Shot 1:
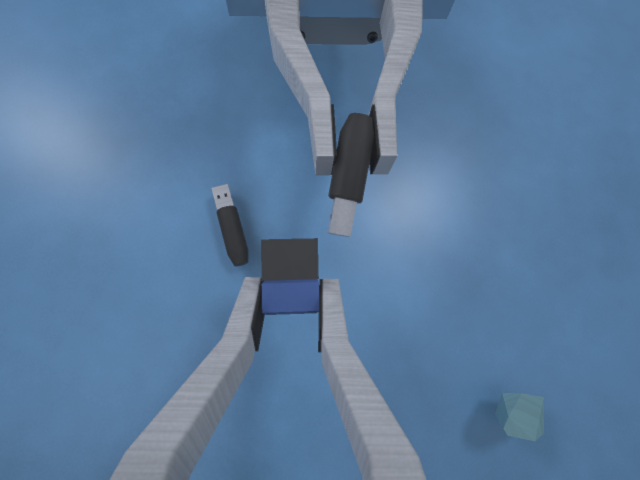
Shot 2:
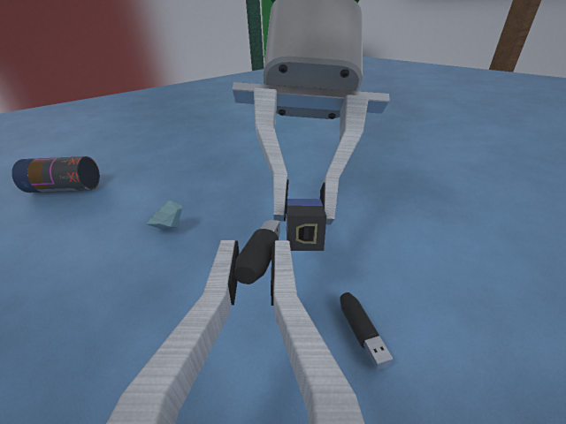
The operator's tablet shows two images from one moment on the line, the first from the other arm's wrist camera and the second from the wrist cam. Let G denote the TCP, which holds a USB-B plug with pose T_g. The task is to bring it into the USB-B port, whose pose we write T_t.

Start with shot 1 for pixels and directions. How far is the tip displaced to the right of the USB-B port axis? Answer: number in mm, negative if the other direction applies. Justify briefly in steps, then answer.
Tip at (338, 235), USB-B port at (290, 239)
Gap along the axis ≈ 0.9 mm
Pushed straight in, it lands at (338, 238)
Its miss has a component of 48.2 px right
Scale that way ≈ 2.93 px/mm
Offset = 48.2 / 2.93 = 16.5 mm
Answer: 16.5
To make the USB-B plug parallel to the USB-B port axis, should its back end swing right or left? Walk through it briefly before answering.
Tip at (338, 235)
30 mm back along its center line: (354, 147)
If it were straight, that would be at (336, 146)
The difference has a component of 18.1 px right
At about 2.96 px/mm, that's 18.1 / 2.96 = 6.1 mm
Its back end leans asin(6.1 / 30) = 12° that way, so its tip points left
Answer: left
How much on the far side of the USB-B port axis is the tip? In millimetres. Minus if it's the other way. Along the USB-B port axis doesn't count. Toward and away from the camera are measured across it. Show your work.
Shot 1: tip at (338, 235), USB-B port at (290, 239)
Shot 2: tip at (272, 227), USB-B port at (306, 233)
Let g be the gap along the axis, d the offset away from shot 1's camera, and s the offset to the right in shot 1
s ≈ 16.4 mm
In shot 1 it looks 1.0 mm out along the axis: 1.0 g - 0.02 d = 1.0
In shot 2 it looks -5.6 mm out along the axis: 0.46 g + 0.86 d - 0.22 s = -5.6
Solving: g = 0.9 mm, d = -2.8 mm
Answer: -2.8
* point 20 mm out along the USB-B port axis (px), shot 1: (289, 181)
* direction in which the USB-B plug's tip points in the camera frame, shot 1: [-0.18, 0.98, 0.00]
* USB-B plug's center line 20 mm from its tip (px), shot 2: (260, 247)
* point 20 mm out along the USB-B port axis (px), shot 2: (310, 256)
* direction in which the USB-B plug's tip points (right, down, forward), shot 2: [0.19, -0.35, 0.92]
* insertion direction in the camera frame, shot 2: [-0.01, -0.39, 0.92]
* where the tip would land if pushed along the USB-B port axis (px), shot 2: (272, 226)
